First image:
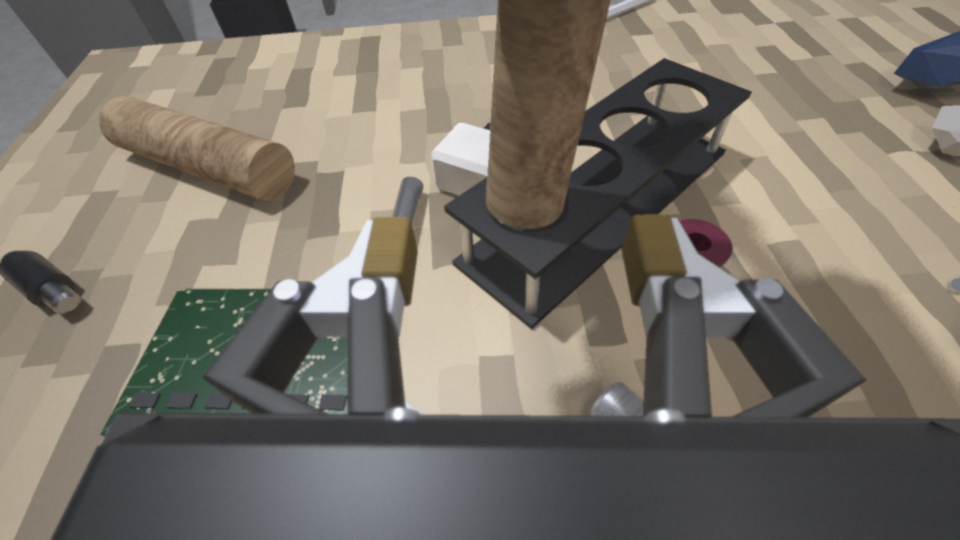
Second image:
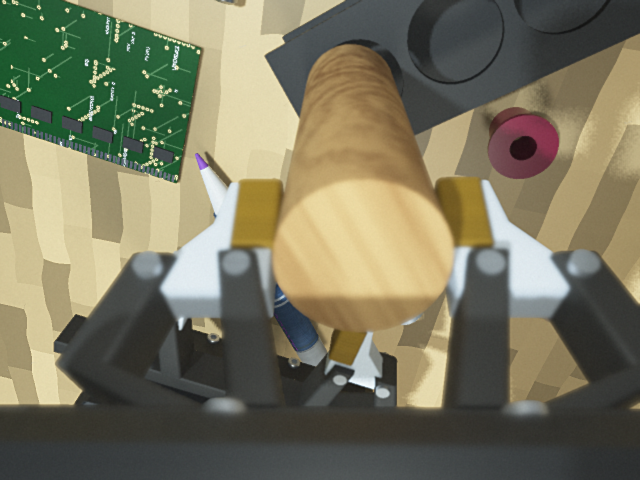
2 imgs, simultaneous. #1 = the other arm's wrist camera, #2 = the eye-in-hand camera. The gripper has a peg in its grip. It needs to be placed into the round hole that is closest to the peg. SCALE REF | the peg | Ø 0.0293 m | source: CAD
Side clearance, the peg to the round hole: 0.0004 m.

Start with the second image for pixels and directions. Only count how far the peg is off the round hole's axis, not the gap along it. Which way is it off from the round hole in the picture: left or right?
Left
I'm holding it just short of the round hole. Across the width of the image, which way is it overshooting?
To the left.
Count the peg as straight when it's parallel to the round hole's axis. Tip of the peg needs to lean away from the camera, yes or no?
No
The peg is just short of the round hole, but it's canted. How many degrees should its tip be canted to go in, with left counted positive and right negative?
-4.9°
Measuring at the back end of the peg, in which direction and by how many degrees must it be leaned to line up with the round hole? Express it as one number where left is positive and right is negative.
+4.9°
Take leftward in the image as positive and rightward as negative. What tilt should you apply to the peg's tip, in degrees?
-4.9°
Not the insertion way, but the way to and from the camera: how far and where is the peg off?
1.3 mm too far from the camera
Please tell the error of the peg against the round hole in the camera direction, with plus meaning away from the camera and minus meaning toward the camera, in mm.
+1.3 mm
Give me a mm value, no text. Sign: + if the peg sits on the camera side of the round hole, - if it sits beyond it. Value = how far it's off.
-1.3
